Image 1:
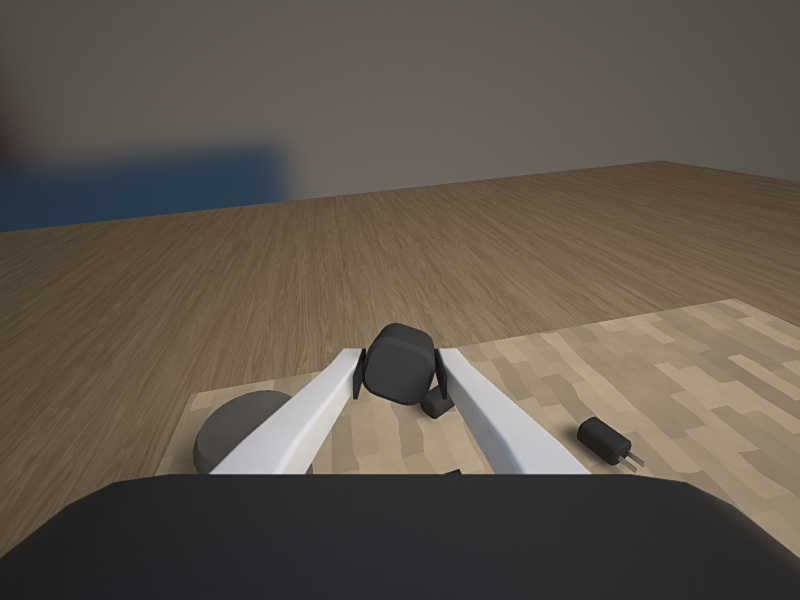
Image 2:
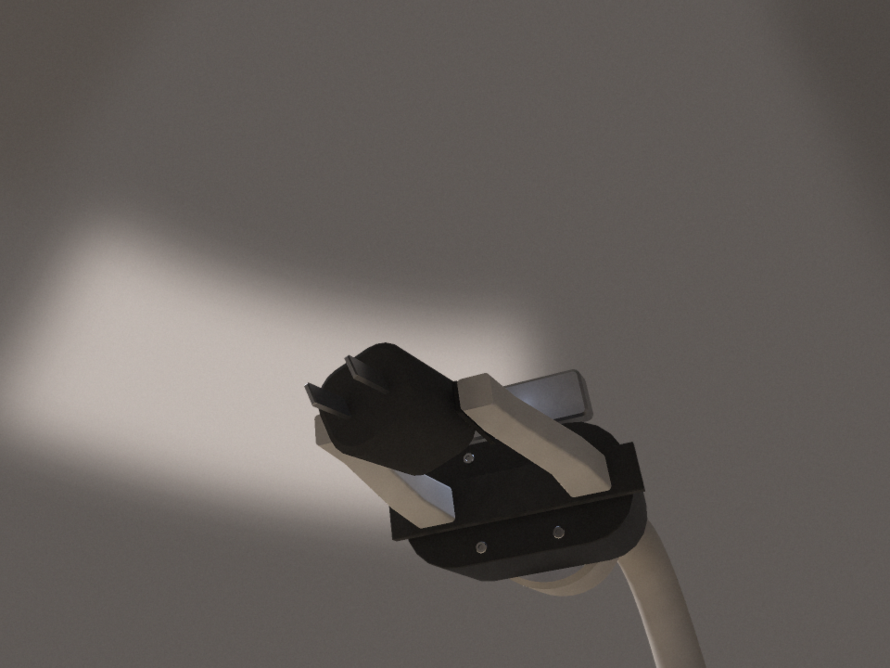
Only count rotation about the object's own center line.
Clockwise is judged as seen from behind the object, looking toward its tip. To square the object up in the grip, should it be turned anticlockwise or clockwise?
Anticlockwise

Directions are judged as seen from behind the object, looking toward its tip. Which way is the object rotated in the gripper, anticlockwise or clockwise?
Clockwise
